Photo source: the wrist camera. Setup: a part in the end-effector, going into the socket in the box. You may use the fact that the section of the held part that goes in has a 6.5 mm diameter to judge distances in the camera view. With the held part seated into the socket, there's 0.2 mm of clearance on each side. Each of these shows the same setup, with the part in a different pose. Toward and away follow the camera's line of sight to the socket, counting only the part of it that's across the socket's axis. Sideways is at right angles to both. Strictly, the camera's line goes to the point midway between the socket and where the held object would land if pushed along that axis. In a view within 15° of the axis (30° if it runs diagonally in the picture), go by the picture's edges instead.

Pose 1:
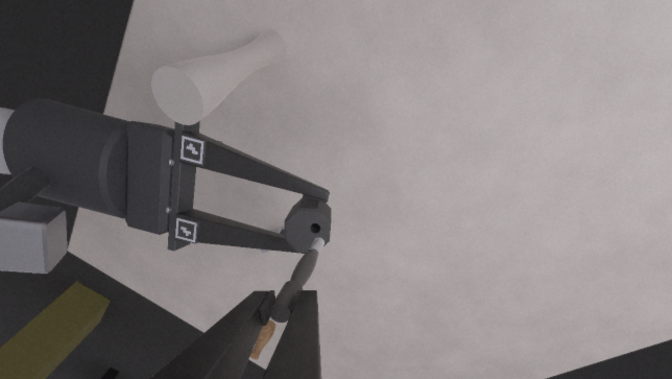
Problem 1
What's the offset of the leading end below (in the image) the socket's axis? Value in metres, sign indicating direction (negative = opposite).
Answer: 0.0015
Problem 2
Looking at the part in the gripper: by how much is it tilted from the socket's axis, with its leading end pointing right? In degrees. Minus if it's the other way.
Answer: 9

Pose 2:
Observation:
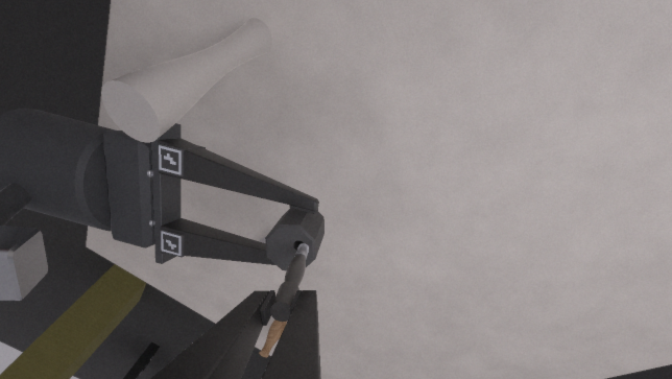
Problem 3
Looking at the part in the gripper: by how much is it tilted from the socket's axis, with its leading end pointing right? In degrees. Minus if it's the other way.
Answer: -2

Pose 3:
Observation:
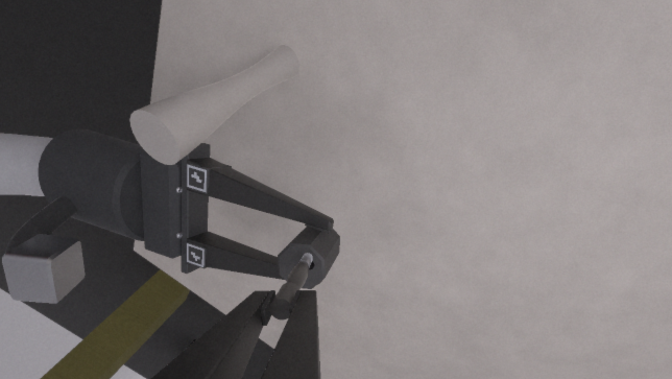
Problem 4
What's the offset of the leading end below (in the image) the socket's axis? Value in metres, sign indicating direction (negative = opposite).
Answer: -0.0052
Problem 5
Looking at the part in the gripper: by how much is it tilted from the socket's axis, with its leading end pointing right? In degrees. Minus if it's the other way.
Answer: -8

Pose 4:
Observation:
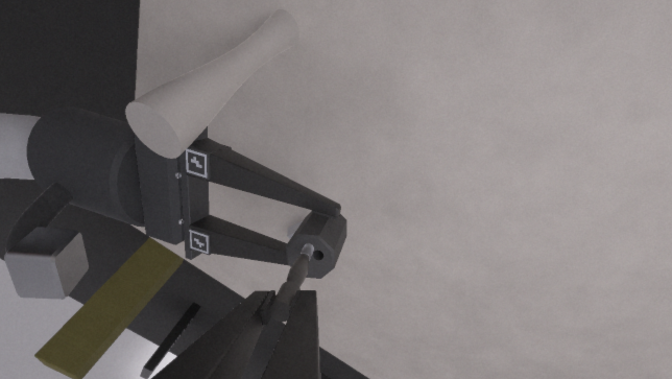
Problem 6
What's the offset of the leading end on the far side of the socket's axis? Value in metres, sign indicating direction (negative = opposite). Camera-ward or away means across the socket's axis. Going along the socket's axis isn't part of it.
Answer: -0.0016
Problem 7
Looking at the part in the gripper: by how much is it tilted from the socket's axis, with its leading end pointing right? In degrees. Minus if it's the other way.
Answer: -2

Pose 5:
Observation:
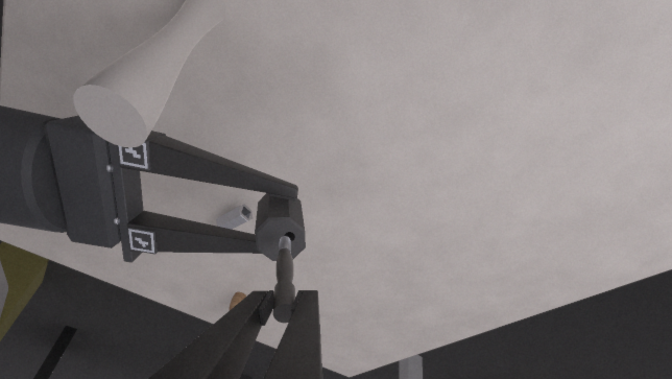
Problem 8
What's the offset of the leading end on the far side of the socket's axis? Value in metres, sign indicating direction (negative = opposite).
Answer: -0.0024
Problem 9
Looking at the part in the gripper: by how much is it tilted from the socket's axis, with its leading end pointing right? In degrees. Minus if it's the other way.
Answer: 1

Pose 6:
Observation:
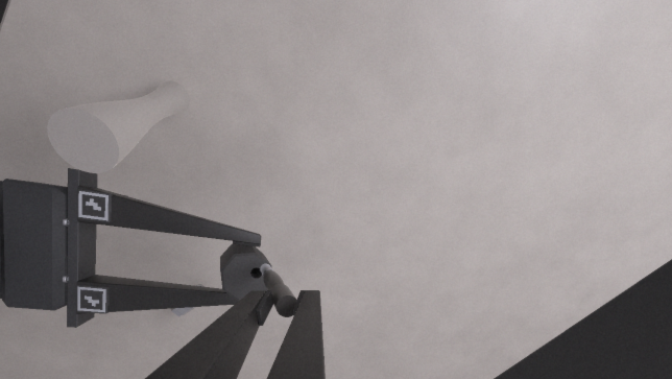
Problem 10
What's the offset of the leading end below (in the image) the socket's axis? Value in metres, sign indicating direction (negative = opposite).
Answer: -0.0038
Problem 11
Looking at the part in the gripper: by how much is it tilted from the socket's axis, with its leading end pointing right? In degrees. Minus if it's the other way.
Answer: 0
